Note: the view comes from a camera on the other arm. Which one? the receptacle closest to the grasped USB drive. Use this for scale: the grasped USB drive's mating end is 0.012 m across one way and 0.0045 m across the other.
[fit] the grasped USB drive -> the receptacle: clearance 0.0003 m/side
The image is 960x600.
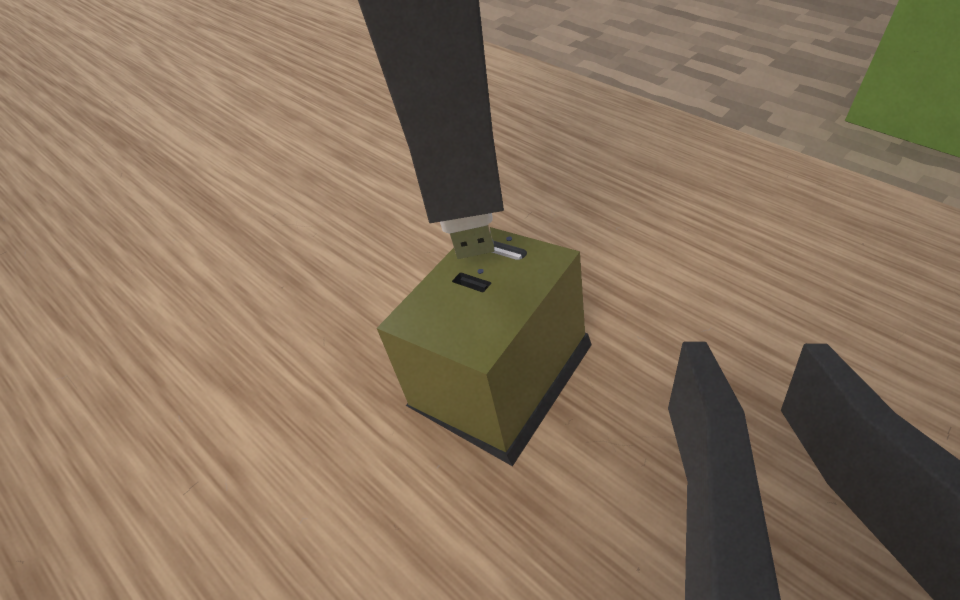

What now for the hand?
Swing the grasped USB drive's tail end 2 degrees to the right, pivoting on its leading end. Twist it 38 degrees clockwise, as seen from its tail end. Shift the grasped USB drive 3.5 mm to the left and 4.8 mm toward the viewer. Then guide it straight in.
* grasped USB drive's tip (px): (475, 251)
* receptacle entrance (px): (471, 282)
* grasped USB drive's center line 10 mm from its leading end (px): (468, 226)
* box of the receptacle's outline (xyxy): [451, 272, 492, 292]
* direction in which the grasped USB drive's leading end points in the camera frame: [0.20, 0.68, 0.70]
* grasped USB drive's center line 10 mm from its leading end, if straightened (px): (470, 226)
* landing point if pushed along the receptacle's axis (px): (479, 270)
